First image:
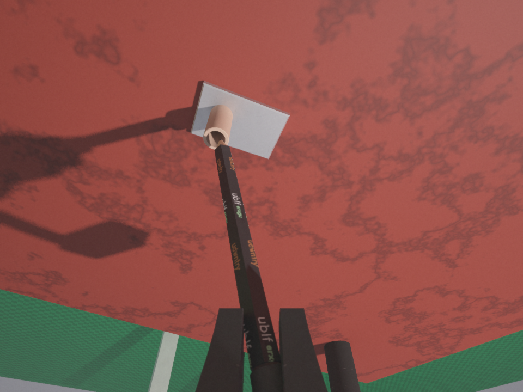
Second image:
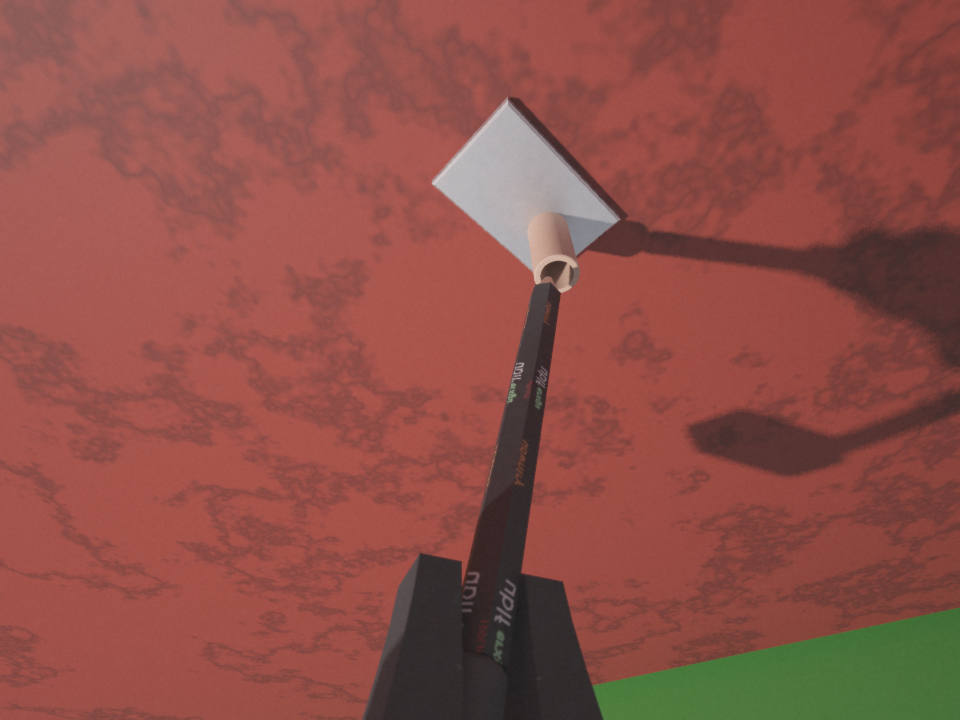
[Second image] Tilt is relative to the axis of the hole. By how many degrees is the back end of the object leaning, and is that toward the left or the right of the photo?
9°, toward the left.
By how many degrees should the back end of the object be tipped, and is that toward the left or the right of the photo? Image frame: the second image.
9°, toward the right.
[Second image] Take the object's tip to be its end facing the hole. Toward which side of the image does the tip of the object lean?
Right
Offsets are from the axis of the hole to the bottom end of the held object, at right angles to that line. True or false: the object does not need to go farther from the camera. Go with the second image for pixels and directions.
False
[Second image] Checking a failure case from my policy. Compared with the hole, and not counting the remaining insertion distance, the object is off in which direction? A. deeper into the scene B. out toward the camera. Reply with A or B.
B
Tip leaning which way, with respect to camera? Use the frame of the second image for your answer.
Away from the camera.
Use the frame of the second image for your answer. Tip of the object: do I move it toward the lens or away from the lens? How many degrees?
Toward the lens, 7°
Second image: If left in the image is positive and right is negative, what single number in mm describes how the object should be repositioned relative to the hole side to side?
-2.6 mm
